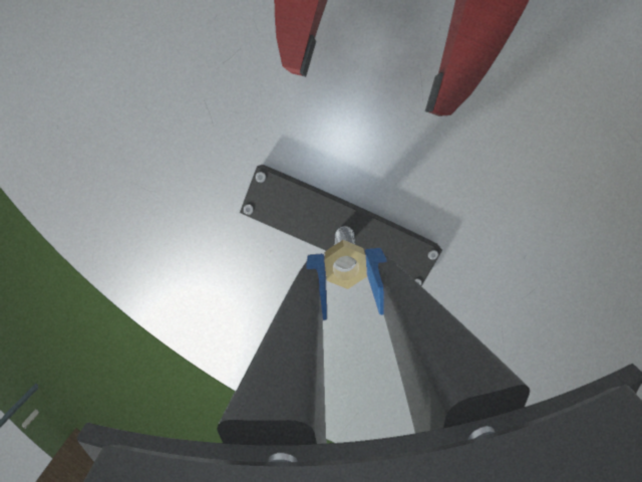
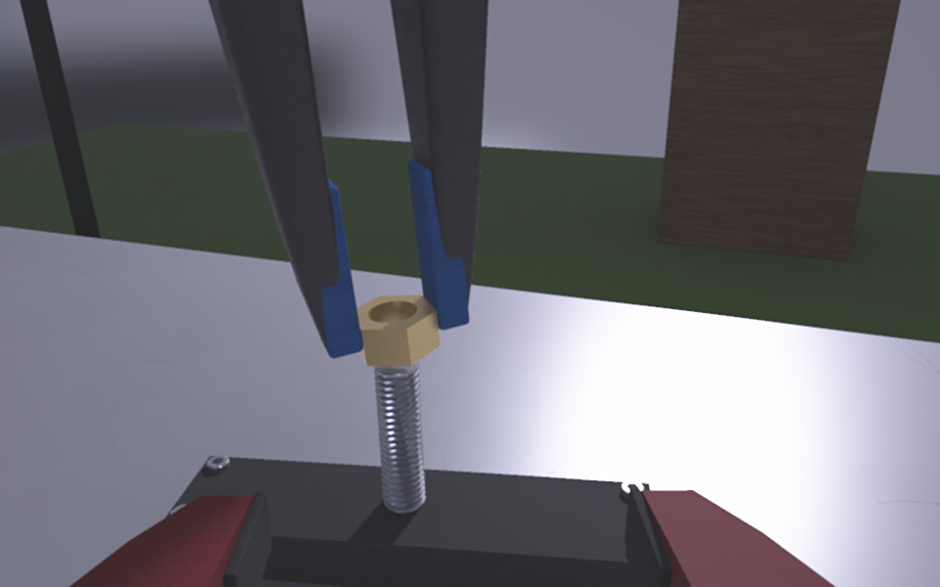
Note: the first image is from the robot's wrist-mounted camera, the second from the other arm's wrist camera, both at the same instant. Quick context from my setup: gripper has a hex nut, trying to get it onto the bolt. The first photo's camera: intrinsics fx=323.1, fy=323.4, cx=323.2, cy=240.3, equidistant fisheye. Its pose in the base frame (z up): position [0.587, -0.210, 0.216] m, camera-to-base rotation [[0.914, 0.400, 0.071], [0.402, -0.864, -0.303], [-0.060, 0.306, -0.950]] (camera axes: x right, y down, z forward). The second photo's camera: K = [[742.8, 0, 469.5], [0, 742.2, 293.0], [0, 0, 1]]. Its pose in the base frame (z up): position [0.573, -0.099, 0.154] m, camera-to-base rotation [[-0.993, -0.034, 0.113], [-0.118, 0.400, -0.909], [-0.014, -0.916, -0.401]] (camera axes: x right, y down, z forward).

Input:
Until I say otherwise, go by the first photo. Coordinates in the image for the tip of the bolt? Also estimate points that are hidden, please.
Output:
[344, 259]

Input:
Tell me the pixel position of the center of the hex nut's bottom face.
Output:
[344, 260]

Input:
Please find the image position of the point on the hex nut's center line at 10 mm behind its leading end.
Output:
[346, 268]

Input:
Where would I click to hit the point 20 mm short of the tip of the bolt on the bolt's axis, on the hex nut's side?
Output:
[345, 275]

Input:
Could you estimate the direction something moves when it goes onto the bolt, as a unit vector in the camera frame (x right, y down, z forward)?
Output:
[0.06, -0.31, 0.95]

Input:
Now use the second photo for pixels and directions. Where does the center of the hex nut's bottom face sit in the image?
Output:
[397, 347]

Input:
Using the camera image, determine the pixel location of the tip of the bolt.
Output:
[396, 363]

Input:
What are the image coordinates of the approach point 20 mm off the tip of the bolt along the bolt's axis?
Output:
[391, 293]

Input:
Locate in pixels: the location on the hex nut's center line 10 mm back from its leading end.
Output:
[392, 312]

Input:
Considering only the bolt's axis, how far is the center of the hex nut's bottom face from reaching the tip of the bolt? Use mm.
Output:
5.5 mm

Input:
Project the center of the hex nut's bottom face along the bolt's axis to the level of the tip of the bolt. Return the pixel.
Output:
[398, 366]

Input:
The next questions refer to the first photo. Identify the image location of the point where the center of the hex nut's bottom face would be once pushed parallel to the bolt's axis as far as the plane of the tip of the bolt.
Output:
[344, 256]

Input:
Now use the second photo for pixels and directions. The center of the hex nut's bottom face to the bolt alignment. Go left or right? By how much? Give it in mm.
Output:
Left, 0.5 mm

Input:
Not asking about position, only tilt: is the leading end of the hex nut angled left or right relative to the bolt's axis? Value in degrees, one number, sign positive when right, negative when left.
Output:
3.9

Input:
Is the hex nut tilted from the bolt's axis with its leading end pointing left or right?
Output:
Right
